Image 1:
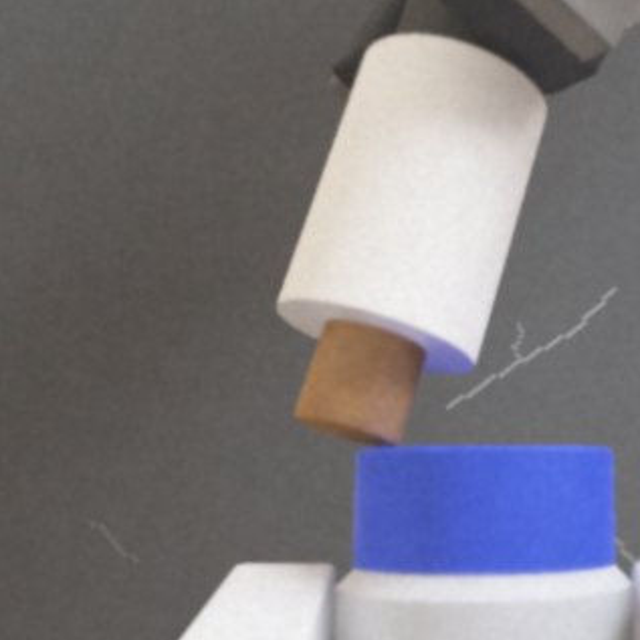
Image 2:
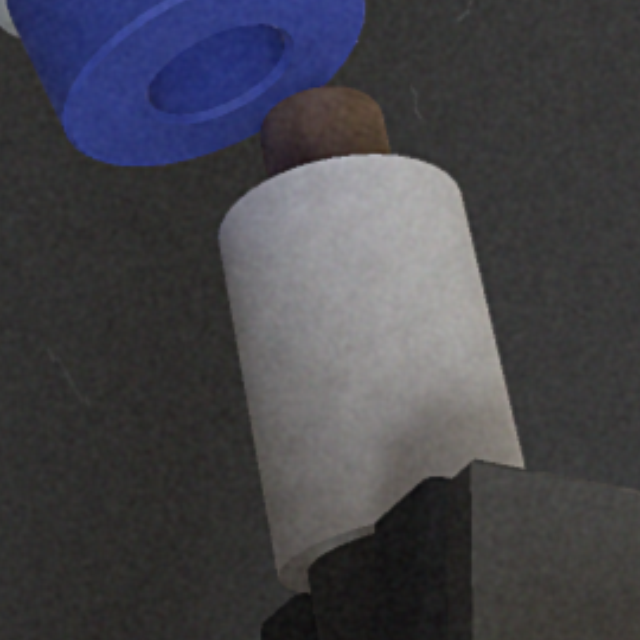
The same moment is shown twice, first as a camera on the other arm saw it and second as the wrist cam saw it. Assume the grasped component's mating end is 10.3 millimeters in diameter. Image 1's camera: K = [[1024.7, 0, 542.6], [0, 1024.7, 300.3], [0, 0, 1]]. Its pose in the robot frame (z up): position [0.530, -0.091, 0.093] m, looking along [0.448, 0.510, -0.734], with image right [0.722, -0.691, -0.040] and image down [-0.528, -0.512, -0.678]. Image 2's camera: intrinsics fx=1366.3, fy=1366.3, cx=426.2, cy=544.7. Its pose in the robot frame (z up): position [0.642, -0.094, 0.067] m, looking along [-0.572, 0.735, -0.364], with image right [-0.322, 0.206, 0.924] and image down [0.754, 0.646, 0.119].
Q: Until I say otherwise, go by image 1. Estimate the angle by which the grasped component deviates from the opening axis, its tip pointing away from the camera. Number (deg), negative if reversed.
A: -6.7
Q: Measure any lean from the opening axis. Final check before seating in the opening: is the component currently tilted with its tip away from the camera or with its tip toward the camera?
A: It is tilted with its tip 6.7° toward the camera.
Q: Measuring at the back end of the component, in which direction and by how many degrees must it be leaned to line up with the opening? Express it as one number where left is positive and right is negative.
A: +15.7°
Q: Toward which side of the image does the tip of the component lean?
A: Left
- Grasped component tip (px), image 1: (346, 433)
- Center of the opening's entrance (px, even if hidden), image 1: (485, 449)
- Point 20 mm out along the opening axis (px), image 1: (486, 243)
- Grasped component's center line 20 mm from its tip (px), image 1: (407, 242)
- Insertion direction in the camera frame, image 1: [0.01, 0.99, -0.17]
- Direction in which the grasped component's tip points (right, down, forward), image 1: [-0.25, 0.92, -0.30]
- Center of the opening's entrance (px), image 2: (220, 76)
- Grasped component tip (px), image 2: (320, 122)
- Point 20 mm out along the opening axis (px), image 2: (335, 312)
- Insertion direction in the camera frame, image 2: [-0.44, -0.89, 0.10]
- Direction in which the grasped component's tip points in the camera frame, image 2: [-0.20, -0.94, 0.27]
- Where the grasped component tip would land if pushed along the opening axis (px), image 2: (312, 106)
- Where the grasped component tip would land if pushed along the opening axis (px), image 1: (345, 450)
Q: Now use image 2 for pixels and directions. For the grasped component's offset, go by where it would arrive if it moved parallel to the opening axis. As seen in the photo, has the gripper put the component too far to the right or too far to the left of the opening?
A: It has put it too far to the right.
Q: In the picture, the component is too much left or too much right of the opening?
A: Too much right
